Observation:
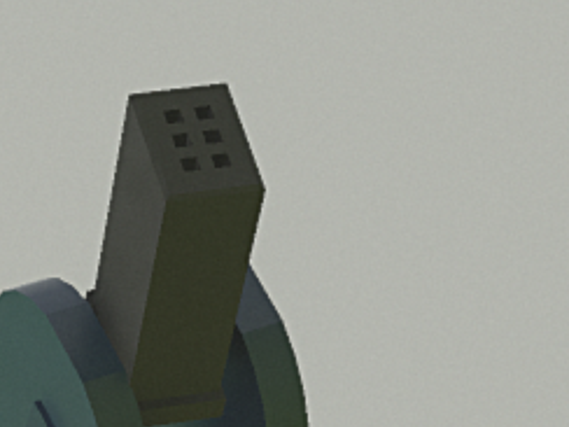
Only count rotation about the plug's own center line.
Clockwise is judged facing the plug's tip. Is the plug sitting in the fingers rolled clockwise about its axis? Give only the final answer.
Yes
